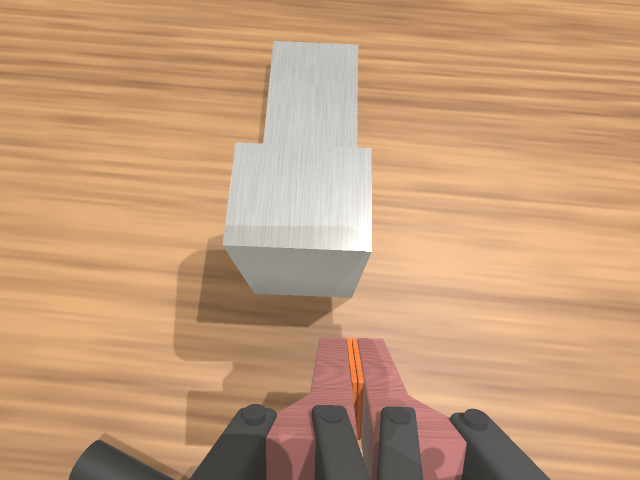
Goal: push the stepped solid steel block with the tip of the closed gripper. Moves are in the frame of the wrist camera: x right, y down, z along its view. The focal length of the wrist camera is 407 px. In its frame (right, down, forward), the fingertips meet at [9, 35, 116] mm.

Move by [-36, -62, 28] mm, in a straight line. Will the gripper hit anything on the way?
Yes
